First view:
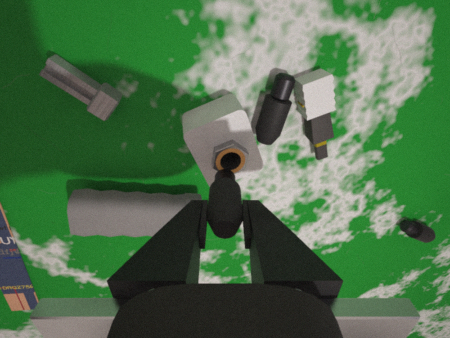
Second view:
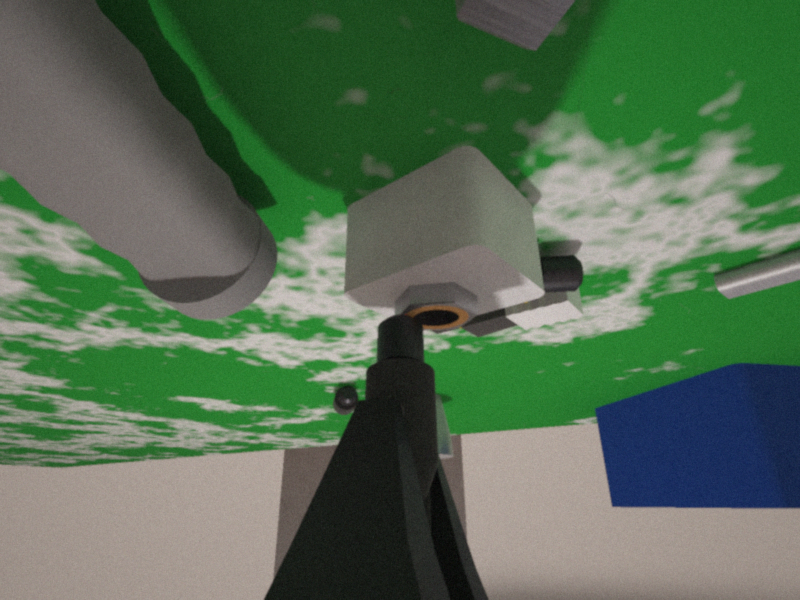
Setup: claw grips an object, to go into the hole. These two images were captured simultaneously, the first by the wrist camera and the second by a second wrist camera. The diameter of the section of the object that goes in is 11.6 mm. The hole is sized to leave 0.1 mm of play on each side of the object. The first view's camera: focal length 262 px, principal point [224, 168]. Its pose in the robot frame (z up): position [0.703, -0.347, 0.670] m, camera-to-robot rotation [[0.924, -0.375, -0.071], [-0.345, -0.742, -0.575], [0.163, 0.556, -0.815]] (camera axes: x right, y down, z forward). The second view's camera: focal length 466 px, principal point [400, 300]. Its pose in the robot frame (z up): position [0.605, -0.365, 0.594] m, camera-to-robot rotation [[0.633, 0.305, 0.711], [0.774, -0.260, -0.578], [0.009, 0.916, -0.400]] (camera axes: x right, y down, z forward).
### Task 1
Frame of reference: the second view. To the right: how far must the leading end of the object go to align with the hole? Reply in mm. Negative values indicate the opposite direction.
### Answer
9.1

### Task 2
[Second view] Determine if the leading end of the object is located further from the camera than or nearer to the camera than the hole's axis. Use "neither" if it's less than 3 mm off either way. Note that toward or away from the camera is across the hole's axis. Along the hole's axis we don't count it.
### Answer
neither

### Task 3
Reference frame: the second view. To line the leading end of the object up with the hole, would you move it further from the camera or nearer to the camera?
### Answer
further

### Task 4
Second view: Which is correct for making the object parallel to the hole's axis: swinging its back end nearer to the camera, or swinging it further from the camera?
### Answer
further
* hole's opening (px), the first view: [230, 161]
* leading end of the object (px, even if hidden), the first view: [224, 176]
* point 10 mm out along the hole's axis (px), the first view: [234, 171]
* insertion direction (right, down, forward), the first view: [-0.16, -0.56, 0.81]
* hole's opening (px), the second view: [436, 318]
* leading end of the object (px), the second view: [400, 322]
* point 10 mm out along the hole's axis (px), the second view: [437, 355]
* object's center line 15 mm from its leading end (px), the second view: [400, 377]
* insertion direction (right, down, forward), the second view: [-0.01, -0.92, 0.40]
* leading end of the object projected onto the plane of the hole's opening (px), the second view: [400, 317]
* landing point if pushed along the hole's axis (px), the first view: [224, 174]

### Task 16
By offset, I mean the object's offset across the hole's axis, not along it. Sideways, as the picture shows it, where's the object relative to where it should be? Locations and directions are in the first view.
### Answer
Too far left
